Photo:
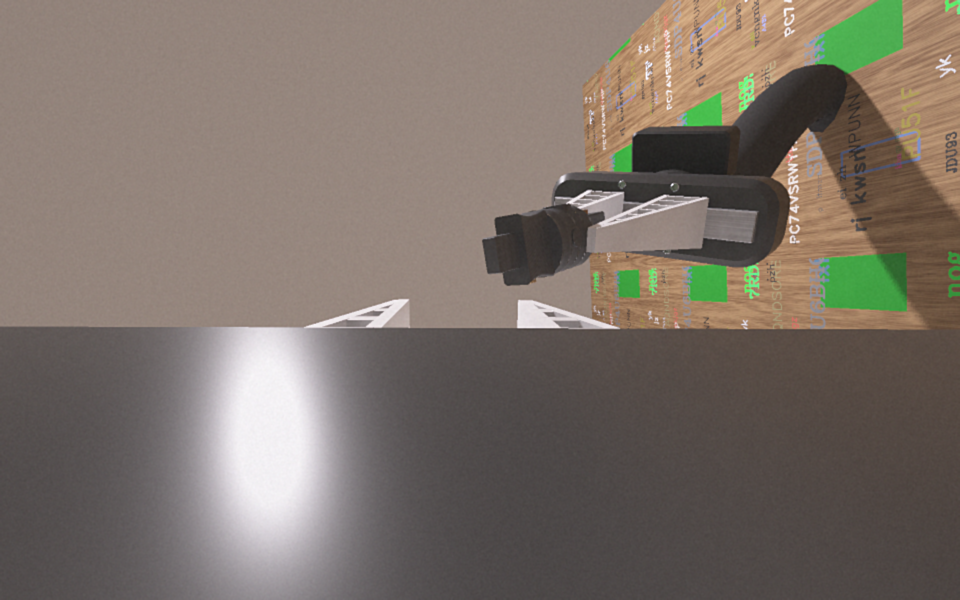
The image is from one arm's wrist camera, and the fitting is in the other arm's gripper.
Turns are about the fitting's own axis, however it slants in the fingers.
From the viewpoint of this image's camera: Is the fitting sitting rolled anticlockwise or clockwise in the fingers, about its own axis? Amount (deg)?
13° anticlockwise
